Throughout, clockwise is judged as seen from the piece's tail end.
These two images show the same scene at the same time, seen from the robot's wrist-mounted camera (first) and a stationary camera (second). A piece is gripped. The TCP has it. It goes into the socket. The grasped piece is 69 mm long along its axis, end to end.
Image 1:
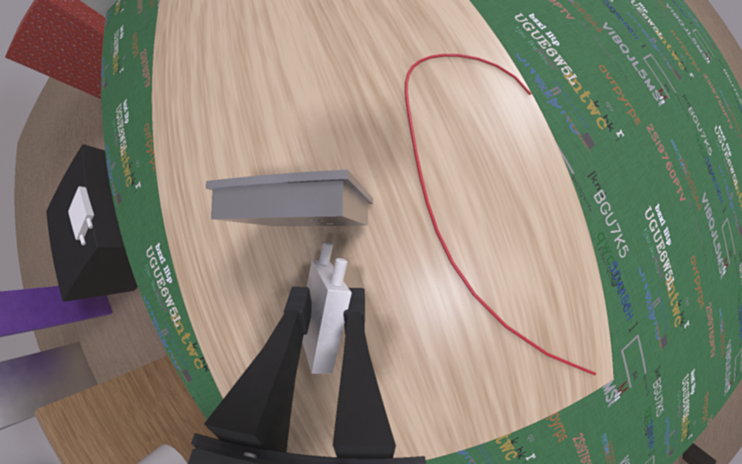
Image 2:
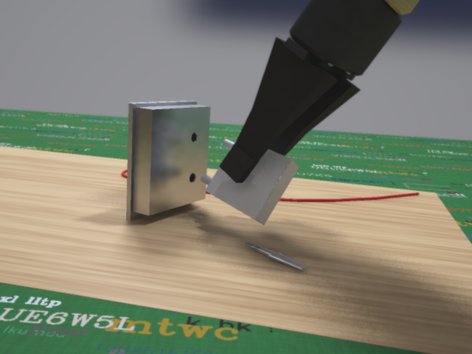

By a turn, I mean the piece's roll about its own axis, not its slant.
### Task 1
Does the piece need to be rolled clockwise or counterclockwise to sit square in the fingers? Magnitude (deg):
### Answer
Counterclockwise, 21°
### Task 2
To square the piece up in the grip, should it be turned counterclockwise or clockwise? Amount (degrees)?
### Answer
Counterclockwise, 21°
